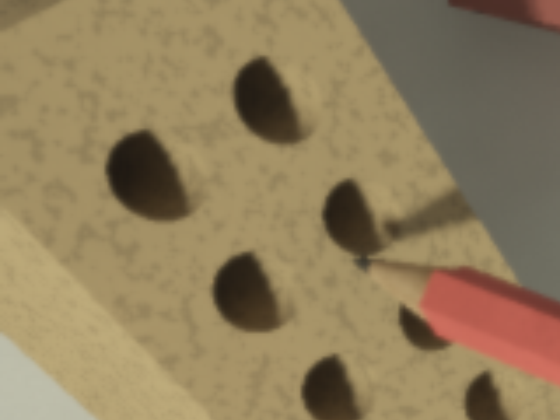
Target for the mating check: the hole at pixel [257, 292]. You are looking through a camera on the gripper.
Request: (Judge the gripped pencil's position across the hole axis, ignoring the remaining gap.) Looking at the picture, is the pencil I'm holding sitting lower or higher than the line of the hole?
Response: higher
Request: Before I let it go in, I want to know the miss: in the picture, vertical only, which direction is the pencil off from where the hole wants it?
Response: Up
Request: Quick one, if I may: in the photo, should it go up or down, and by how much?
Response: Down, 6.9 mm
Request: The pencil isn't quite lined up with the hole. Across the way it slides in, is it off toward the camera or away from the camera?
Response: away
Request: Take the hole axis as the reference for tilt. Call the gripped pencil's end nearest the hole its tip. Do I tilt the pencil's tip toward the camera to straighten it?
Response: No.
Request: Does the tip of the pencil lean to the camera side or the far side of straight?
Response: It leans to the camera side, by 6°.
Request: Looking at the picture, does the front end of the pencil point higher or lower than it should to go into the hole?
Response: higher
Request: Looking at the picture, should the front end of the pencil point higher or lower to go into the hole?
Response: lower
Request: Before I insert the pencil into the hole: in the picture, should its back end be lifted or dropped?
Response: Lifted
